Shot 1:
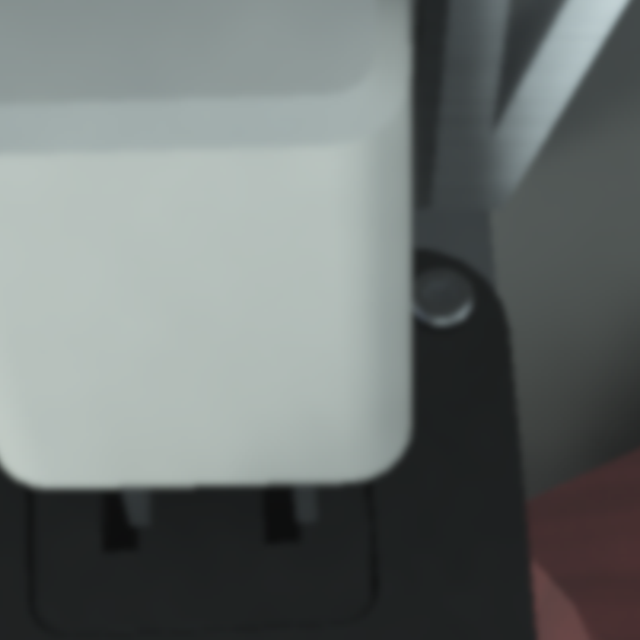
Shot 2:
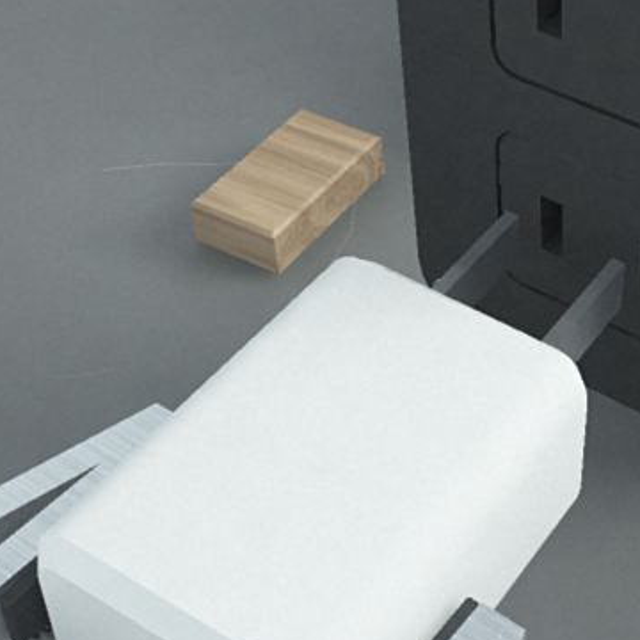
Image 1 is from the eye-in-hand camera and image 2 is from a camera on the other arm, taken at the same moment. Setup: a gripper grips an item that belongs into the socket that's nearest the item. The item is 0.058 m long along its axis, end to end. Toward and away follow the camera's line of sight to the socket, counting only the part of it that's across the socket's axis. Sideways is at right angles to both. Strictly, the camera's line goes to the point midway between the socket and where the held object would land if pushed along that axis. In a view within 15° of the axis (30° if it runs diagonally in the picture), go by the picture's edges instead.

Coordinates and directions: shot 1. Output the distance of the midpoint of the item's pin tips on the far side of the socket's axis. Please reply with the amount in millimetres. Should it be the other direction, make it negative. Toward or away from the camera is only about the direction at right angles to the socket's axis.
-0.9

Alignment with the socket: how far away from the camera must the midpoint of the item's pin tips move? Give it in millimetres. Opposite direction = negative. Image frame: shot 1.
0.9

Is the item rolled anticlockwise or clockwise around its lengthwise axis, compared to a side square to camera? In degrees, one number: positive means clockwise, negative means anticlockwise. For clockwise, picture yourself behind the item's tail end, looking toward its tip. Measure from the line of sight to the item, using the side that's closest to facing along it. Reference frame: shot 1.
8.8

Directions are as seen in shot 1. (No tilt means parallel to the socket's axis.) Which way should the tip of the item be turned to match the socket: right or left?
Left

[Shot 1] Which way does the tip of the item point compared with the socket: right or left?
Right

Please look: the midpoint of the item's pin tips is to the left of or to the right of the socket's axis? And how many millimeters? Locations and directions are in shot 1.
2.0 mm right

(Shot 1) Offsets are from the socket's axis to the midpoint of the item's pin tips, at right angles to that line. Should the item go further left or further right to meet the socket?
left

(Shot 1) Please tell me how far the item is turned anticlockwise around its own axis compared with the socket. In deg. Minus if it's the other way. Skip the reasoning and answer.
-3.1
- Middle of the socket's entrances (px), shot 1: [199, 503]
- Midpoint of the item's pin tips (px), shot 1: [224, 488]
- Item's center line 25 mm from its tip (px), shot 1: [195, 307]
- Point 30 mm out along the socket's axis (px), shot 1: [179, 286]
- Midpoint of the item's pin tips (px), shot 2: [565, 256]
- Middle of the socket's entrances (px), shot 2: [601, 249]
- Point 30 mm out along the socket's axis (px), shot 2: [424, 434]
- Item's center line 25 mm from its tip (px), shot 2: [424, 415]
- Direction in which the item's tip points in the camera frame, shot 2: [0.49, -0.51, 0.71]
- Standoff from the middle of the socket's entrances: 3.7 mm
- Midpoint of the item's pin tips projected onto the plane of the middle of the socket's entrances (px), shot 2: [585, 236]
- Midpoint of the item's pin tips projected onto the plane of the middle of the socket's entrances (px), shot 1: [226, 511]

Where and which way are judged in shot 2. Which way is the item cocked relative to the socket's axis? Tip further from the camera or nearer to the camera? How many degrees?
1.3° further
